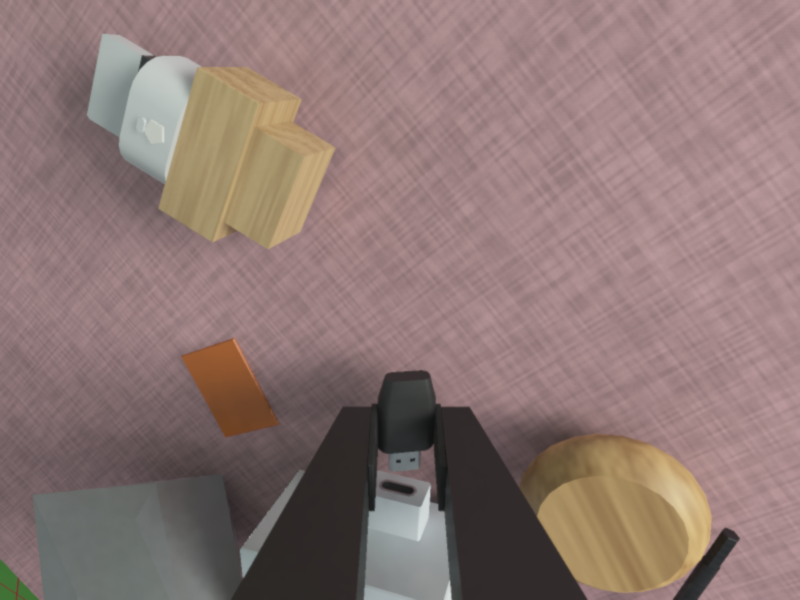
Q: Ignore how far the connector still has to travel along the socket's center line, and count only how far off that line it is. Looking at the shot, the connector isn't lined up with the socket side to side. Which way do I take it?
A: Left
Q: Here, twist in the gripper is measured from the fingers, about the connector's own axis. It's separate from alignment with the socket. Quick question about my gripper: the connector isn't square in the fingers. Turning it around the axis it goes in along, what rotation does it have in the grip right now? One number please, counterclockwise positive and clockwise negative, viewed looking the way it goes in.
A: 10°
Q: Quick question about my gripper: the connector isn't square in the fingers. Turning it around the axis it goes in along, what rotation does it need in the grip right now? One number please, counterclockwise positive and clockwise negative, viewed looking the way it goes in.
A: -10°
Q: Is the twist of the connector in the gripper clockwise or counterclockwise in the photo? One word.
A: counterclockwise
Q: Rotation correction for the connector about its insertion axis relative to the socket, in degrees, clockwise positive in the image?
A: +28
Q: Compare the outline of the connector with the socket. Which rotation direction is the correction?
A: Clockwise
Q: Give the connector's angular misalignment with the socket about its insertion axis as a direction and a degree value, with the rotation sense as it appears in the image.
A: anticlockwise 28 deg
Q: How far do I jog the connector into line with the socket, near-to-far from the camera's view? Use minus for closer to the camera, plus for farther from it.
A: -0.8 mm
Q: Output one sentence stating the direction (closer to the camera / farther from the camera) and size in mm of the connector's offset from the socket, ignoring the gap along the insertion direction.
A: The connector is 0.8 mm farther from the camera.
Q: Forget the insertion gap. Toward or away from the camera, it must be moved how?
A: Toward the camera
